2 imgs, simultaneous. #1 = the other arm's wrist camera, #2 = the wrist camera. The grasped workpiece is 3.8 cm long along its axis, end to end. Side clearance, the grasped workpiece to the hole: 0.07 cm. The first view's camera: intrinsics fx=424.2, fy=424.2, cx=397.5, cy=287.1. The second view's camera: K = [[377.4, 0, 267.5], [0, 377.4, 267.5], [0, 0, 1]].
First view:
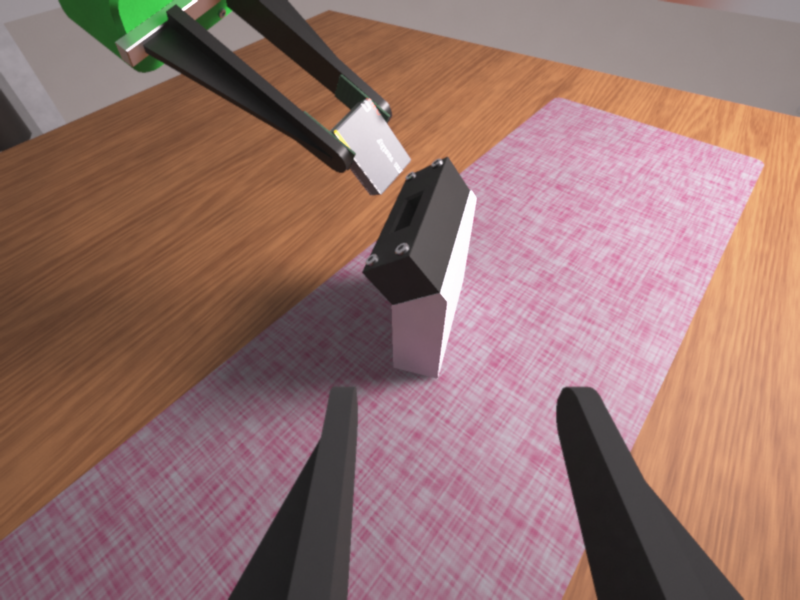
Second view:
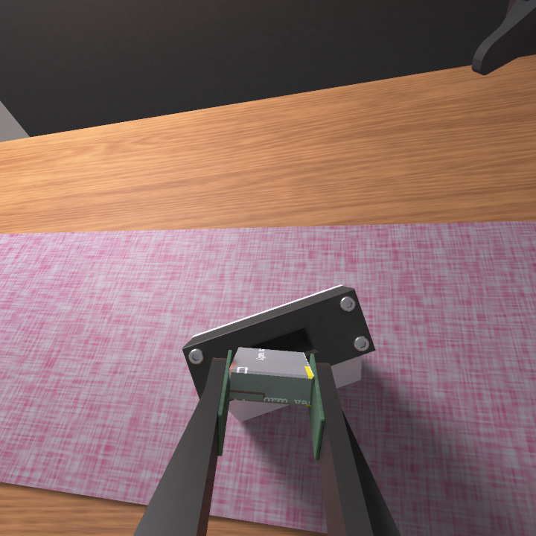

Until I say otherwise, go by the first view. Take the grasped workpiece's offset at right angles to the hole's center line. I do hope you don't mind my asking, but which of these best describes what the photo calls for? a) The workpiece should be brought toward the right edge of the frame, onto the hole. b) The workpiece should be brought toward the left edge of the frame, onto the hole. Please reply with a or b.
b

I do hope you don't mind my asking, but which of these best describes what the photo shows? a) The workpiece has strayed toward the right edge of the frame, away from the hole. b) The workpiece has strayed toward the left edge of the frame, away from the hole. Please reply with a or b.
a

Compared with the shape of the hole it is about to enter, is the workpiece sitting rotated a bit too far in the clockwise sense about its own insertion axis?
Yes

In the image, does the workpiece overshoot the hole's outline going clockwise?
Yes.

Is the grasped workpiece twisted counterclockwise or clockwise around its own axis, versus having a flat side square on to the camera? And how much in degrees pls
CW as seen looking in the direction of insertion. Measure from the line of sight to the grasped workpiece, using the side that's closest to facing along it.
32 degrees counterclockwise

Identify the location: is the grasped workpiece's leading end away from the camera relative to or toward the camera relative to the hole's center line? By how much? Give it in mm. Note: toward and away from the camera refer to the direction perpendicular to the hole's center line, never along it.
4 mm away

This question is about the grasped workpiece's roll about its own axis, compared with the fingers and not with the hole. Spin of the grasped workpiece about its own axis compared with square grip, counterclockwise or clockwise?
clockwise
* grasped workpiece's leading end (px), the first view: [391, 178]
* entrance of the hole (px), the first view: [407, 211]
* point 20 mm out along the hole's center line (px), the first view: [384, 182]
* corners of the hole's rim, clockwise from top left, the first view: [406, 199], [421, 192], [408, 224], [391, 231]
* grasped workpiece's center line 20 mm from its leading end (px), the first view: [368, 147]
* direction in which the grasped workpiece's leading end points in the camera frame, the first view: [0.56, 0.66, 0.50]
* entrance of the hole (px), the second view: [282, 348]
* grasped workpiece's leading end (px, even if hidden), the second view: [270, 361]
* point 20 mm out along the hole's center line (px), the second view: [284, 358]
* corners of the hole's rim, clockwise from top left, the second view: [249, 347], [307, 327], [314, 349], [257, 369]
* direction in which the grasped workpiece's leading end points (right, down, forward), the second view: [0.01, 0.02, 1.00]
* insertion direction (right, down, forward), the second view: [-0.01, 0.00, 1.00]
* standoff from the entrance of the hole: 18 mm
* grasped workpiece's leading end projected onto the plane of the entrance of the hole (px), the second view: [269, 351]
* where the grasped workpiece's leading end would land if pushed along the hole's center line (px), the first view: [410, 204]

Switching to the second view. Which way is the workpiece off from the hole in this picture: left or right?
left

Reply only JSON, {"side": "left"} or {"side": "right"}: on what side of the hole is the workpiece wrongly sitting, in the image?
{"side": "left"}
